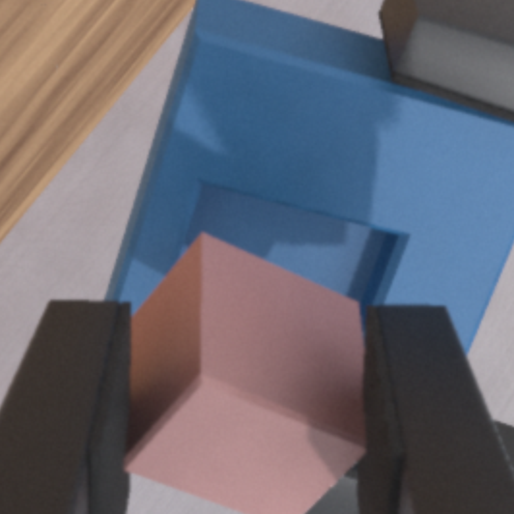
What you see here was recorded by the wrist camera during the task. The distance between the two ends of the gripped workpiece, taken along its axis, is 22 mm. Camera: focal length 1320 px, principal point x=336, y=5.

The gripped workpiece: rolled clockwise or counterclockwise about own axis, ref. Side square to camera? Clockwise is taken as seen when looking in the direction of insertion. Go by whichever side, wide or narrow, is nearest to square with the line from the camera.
clockwise
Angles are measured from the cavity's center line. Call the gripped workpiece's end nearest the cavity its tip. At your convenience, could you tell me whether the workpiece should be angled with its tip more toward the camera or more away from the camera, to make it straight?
Away
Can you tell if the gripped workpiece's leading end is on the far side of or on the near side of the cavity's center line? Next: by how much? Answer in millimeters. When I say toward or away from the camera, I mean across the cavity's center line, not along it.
2.6 mm to the near side
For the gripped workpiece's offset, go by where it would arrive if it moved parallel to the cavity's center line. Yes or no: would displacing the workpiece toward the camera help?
No
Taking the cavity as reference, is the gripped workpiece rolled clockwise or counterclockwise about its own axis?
clockwise
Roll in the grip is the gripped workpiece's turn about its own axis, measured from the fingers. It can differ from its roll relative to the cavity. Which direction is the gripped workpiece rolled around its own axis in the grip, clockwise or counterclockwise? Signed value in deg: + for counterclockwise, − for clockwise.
-32
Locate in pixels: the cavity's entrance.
x=277, y=283
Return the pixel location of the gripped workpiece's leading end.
x=243, y=308
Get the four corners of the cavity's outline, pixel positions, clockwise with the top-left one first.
x=202, y=188, x=400, y=239, x=349, y=372, x=157, y=327
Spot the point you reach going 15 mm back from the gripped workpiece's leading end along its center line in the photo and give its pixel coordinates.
x=245, y=407
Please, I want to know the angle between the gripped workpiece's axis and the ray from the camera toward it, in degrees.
46
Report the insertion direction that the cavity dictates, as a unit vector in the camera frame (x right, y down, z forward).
[-0.06, -0.34, 0.94]
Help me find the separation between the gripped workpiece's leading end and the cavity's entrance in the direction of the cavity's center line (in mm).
9.4
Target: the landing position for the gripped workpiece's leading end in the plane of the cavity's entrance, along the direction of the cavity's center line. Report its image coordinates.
x=243, y=267
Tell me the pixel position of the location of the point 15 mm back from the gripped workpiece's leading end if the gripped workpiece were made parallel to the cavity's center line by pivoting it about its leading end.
x=242, y=384
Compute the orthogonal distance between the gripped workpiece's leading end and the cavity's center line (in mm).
5.1
